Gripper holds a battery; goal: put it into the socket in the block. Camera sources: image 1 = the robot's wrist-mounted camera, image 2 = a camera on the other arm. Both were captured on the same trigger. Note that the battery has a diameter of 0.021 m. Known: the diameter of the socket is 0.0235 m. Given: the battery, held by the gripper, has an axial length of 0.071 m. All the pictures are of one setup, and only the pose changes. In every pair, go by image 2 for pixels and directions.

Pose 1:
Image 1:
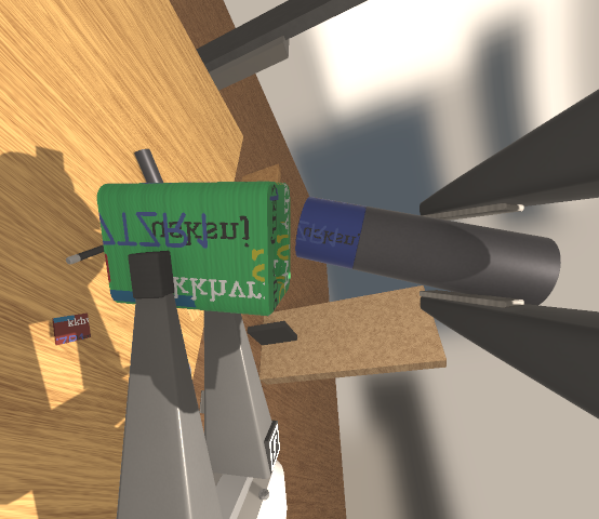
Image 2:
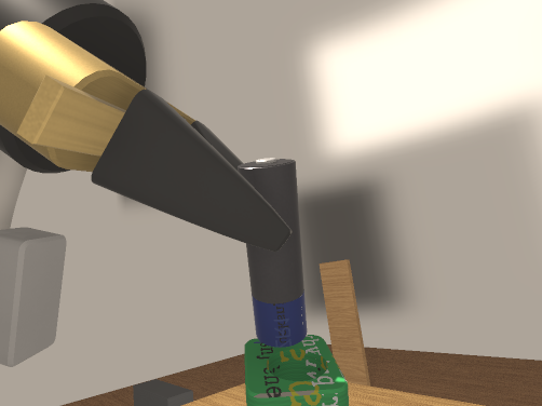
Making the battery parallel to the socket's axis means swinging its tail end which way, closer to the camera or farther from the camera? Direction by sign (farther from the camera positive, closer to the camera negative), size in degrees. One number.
10
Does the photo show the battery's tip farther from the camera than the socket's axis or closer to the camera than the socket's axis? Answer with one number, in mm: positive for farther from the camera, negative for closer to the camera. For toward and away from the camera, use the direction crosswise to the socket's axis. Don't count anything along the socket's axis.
9.7
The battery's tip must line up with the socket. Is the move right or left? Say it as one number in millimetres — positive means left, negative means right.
-5.3
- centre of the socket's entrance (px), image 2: (296, 363)
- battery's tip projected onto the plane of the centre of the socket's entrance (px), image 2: (282, 351)
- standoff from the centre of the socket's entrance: 8.5 mm

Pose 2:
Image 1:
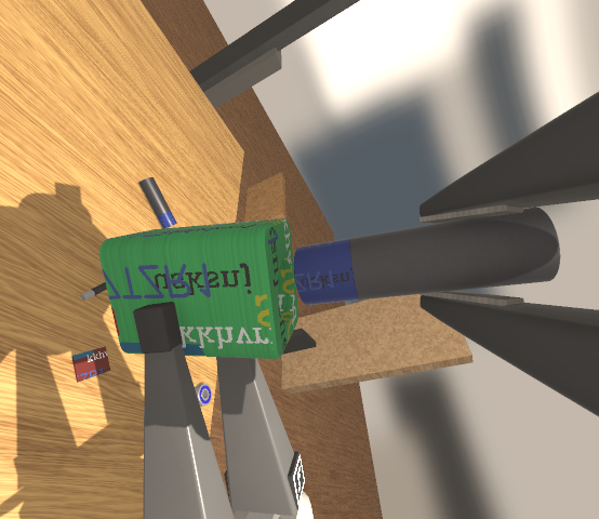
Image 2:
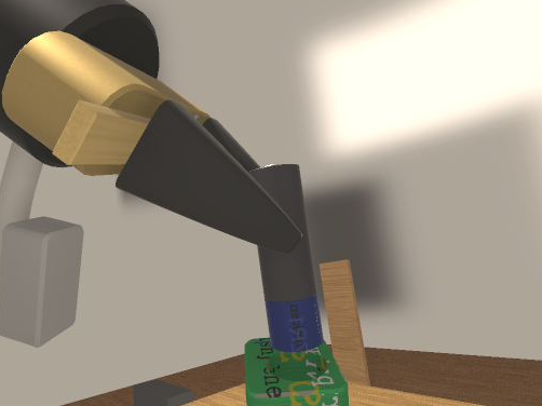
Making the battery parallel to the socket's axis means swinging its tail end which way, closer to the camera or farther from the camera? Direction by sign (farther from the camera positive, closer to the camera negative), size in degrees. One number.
-6
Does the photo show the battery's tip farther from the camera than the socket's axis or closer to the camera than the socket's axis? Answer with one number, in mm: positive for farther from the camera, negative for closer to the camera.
4.9
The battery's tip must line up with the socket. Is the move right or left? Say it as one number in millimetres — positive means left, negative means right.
0.6
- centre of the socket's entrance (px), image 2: (296, 363)
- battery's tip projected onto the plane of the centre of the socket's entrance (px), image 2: (297, 357)
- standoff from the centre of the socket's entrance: 6.2 mm

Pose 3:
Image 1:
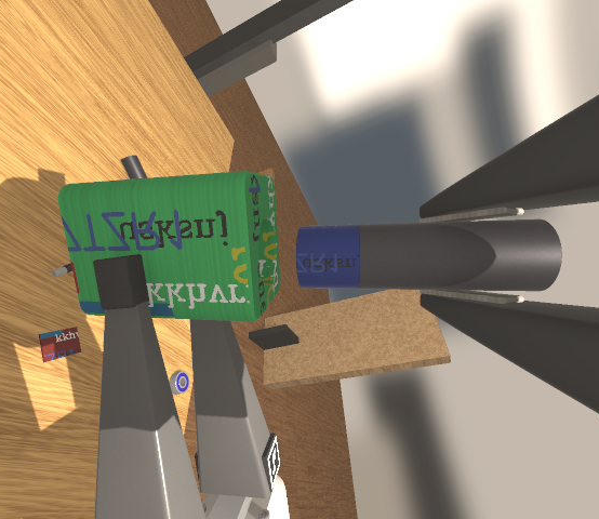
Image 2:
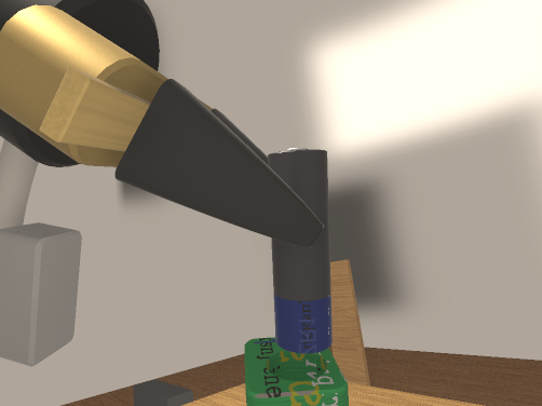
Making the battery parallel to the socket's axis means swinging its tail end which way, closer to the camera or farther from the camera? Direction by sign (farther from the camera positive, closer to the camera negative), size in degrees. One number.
0
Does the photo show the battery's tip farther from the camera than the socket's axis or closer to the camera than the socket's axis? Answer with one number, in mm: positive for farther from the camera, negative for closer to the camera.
-2.2
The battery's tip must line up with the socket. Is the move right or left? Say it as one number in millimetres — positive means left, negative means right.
3.1
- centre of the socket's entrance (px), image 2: (296, 363)
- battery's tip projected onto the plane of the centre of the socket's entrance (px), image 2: (305, 367)
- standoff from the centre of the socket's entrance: 10.4 mm
